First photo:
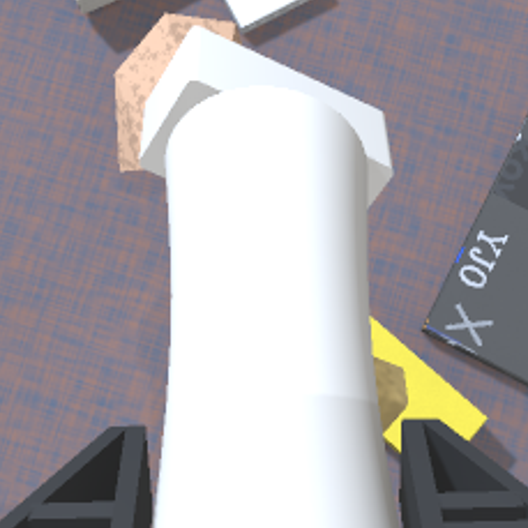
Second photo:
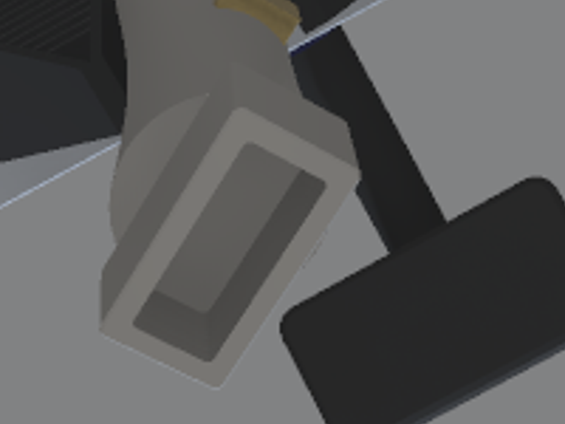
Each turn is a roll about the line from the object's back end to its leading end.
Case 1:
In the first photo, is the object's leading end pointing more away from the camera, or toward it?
away
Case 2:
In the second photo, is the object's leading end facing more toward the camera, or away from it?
toward
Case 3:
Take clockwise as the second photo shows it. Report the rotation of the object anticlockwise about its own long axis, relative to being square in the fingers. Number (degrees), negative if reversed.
30.3
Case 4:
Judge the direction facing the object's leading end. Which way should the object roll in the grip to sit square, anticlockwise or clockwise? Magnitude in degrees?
clockwise, 30.3°
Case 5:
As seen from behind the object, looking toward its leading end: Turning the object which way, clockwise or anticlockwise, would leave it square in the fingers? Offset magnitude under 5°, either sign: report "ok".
anticlockwise
